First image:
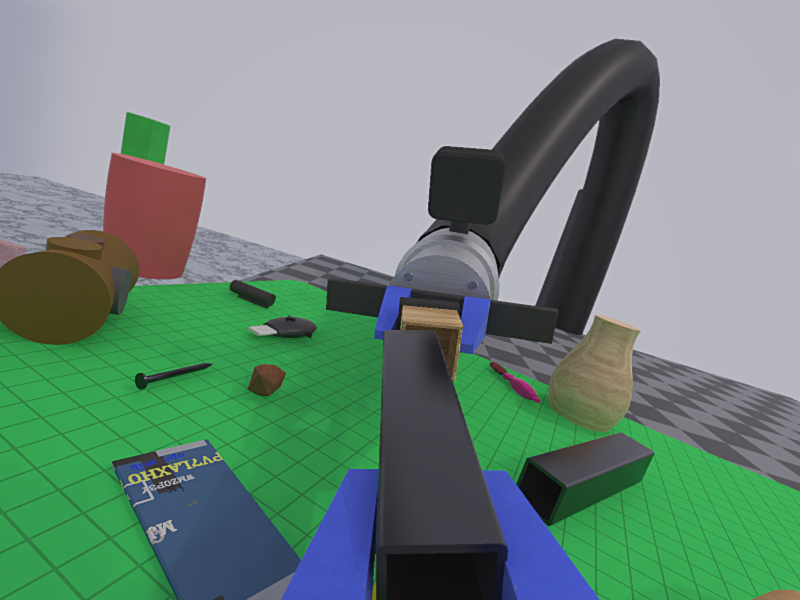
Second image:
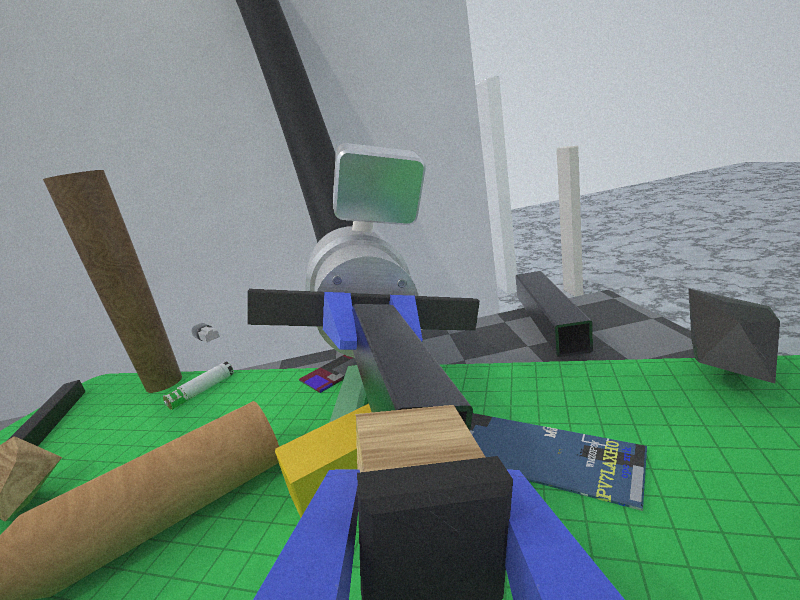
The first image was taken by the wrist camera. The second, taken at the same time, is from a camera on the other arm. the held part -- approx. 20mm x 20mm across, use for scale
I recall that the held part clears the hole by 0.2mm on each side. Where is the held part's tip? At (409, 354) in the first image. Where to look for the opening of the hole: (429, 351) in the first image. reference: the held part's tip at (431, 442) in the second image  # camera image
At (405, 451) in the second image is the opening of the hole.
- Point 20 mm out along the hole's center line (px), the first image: (432, 374)
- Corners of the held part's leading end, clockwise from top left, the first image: (383, 329), (436, 329), (435, 378), (383, 379)
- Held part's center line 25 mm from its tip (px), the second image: (408, 395)
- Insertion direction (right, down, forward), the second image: [0.18, 0.25, -0.95]
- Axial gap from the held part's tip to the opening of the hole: 3.4 mm
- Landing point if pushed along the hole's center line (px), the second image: (435, 450)
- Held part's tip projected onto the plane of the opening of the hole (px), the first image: (409, 351)

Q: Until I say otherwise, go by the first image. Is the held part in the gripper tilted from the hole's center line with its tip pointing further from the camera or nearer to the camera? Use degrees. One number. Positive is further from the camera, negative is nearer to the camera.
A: -0.4

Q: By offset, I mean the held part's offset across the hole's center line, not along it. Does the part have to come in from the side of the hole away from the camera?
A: No

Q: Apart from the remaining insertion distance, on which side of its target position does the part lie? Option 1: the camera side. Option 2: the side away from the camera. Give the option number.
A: 1

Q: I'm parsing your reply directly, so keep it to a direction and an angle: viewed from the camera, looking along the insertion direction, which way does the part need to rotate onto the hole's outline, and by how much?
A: clockwise 5.1°

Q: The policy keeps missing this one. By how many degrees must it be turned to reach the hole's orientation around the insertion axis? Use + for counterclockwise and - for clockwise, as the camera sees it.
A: -5.1°

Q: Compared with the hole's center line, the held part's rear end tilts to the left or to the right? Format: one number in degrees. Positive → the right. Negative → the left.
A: 2.2

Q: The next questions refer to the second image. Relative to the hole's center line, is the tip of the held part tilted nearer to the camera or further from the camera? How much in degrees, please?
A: 0.7° further

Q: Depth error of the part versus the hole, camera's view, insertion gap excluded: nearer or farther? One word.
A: farther

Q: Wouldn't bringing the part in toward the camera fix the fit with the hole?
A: Yes
